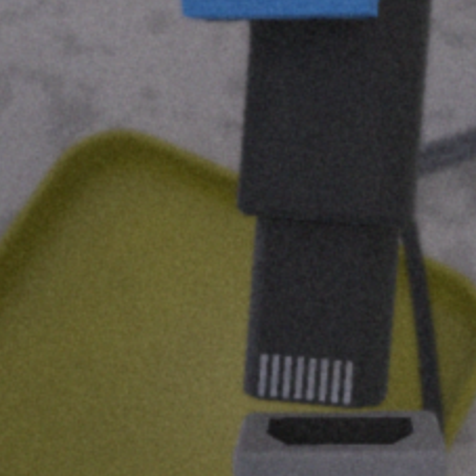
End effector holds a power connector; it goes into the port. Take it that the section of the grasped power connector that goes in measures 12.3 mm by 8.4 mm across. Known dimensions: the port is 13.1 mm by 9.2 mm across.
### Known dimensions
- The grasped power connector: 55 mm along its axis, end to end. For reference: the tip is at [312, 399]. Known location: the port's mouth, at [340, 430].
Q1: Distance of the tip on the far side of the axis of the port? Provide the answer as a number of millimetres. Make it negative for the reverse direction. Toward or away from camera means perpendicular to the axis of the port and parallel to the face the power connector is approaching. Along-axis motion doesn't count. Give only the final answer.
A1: -0.4
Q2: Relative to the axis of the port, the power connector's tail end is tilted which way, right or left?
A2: right
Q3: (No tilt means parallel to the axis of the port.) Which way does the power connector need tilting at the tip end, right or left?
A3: Right
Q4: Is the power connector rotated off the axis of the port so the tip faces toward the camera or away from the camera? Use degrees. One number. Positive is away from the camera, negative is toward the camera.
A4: -7
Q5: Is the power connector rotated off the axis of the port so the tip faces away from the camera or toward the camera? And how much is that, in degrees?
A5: toward, 7 degrees
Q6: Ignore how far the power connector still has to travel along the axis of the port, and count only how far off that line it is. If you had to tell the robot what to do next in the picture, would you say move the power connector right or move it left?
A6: I'd say move it right.
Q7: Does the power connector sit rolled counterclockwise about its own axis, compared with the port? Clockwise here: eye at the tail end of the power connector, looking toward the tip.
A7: no
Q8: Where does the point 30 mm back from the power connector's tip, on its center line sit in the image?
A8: [339, 58]
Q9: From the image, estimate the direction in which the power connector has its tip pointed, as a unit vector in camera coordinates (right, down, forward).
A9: [-0.08, 1.00, 0.03]
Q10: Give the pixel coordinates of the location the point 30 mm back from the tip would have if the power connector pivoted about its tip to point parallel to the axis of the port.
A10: [308, 53]
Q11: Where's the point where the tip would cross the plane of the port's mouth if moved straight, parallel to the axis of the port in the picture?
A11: [312, 432]
